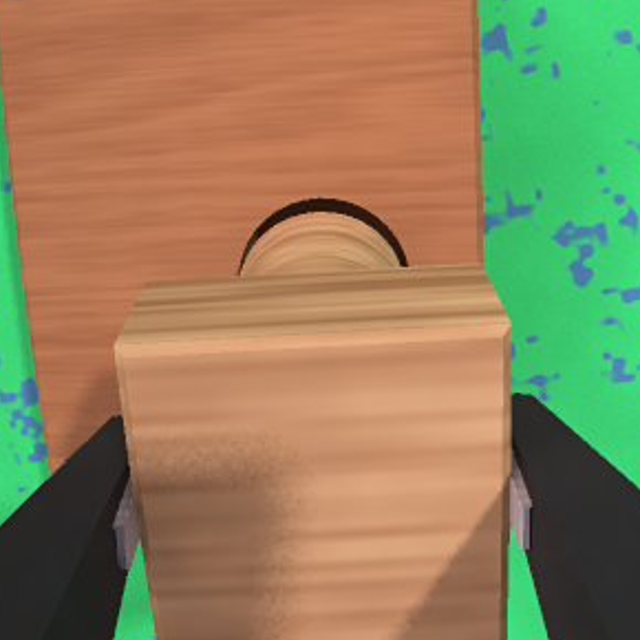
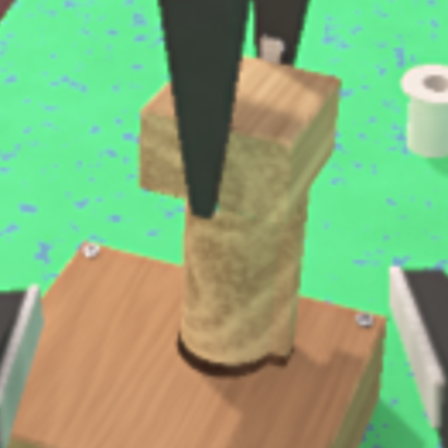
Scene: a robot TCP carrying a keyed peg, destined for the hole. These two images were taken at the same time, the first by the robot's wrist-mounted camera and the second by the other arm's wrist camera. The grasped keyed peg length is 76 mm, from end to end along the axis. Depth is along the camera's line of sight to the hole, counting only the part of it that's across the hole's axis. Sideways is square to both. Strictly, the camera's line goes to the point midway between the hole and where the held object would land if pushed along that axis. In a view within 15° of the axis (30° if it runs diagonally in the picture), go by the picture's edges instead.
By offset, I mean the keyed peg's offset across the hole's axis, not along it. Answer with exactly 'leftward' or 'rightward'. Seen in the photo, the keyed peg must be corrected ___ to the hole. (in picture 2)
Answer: leftward
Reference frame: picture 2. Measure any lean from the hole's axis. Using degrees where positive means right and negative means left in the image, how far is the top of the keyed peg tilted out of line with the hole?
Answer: 4°
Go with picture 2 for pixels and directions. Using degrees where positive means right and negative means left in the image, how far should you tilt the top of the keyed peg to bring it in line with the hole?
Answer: -4°
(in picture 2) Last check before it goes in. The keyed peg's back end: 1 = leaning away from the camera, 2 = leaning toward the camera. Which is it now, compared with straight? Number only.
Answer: 1
